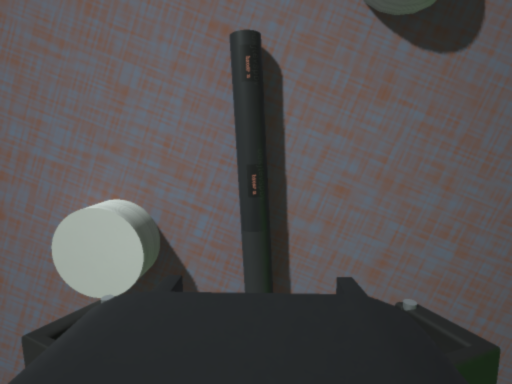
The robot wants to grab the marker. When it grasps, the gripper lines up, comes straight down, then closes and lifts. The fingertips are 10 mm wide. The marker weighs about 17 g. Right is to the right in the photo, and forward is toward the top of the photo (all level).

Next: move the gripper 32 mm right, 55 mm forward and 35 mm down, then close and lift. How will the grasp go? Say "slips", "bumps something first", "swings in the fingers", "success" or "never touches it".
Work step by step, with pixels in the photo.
Open fingertips: [254, 162] and [386, 161]
Their height above the table: 4 mm
Way in: a finger hits the marker at [251, 173].
Answer: bumps something first

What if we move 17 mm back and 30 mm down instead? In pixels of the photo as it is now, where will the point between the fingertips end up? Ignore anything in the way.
[260, 290]
